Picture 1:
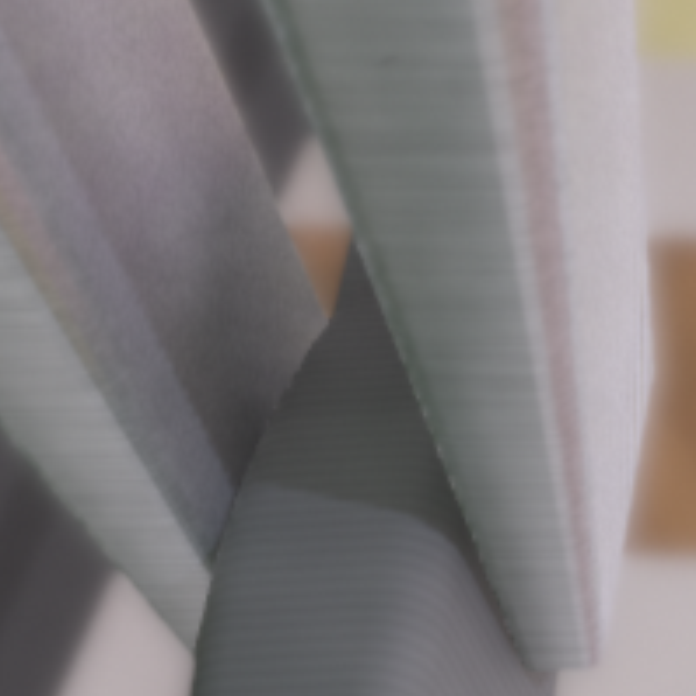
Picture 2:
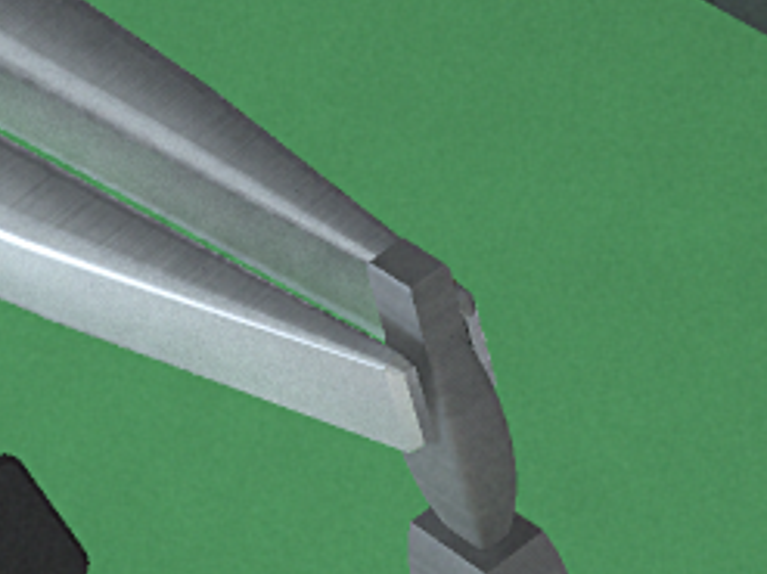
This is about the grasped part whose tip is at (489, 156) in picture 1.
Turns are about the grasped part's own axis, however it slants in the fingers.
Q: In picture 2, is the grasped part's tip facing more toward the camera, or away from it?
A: Toward
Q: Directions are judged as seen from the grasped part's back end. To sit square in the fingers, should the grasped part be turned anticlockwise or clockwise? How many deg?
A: Clockwise, 4.2°
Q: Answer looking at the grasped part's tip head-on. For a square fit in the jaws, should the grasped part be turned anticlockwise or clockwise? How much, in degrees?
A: Anticlockwise, 4.2°
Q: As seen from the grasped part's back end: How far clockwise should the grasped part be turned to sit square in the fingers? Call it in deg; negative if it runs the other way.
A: 4.2
